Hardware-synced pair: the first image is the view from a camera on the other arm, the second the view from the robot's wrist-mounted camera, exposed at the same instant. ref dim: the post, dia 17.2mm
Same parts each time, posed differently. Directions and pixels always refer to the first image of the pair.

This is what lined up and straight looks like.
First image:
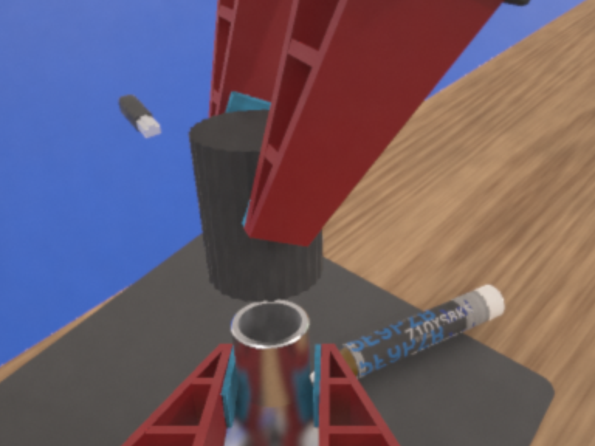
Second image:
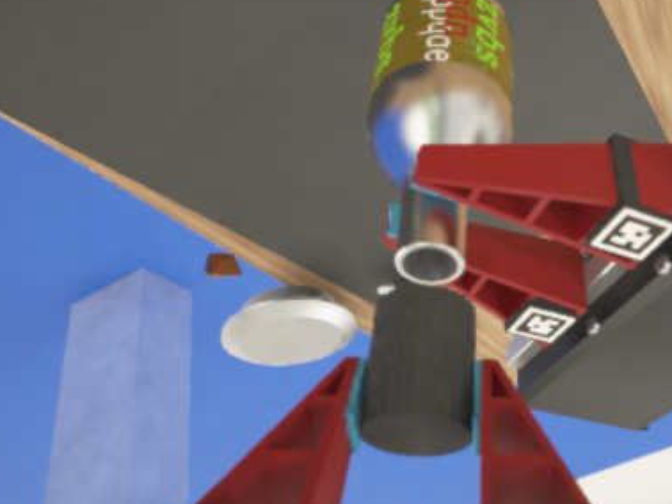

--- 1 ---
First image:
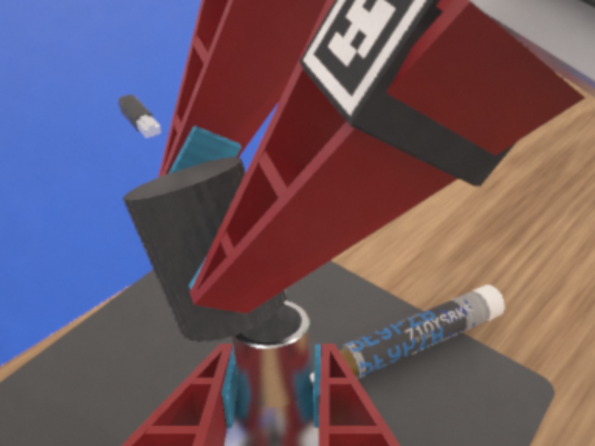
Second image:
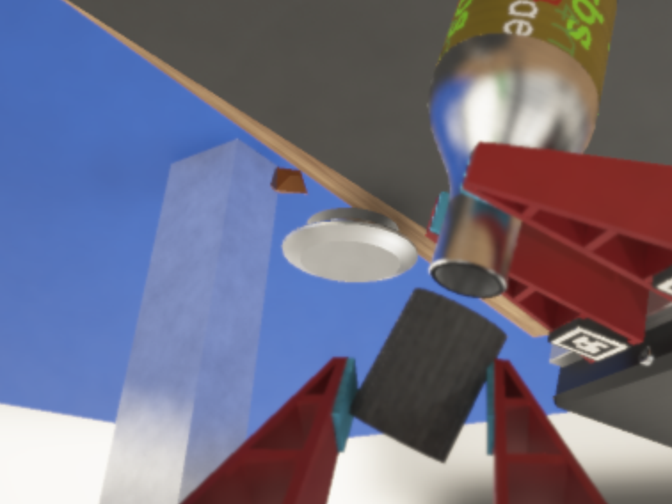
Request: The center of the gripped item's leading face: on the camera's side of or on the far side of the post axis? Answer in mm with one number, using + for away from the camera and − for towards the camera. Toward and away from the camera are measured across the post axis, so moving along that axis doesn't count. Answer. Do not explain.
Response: -1

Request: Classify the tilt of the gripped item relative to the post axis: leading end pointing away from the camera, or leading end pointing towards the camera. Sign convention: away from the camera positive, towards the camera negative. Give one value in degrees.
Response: -12

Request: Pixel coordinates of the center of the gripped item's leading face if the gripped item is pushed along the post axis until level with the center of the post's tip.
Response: (236, 328)

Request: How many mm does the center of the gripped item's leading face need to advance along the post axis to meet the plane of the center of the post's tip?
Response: 5 mm

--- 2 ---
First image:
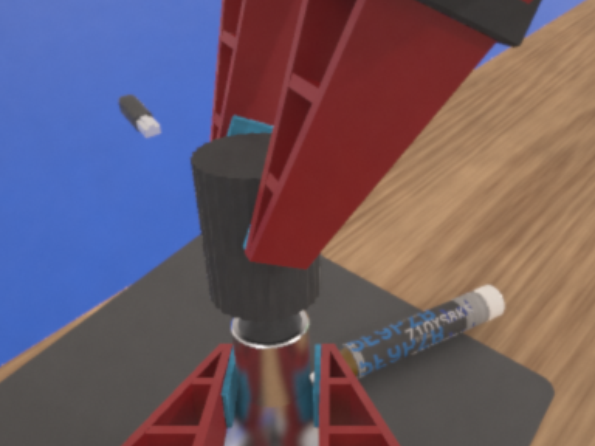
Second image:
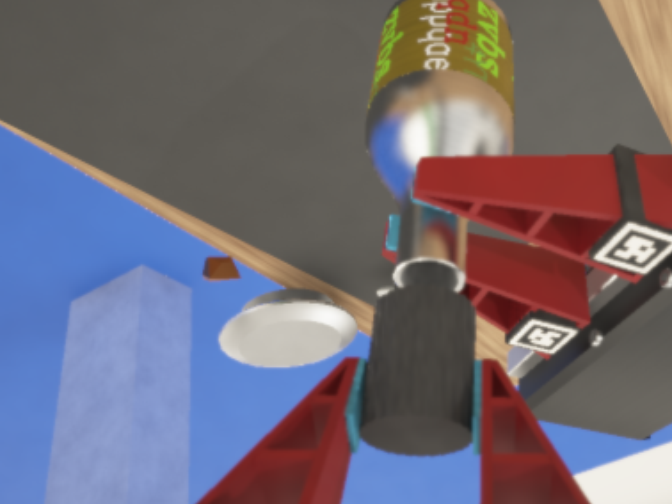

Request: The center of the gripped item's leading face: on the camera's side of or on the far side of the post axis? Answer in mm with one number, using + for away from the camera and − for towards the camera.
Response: 0

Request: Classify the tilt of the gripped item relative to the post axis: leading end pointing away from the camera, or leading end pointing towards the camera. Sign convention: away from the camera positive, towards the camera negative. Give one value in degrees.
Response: 0

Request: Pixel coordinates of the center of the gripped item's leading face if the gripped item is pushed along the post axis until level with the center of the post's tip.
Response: (268, 320)

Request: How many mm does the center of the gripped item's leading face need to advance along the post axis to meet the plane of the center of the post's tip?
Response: 9 mm
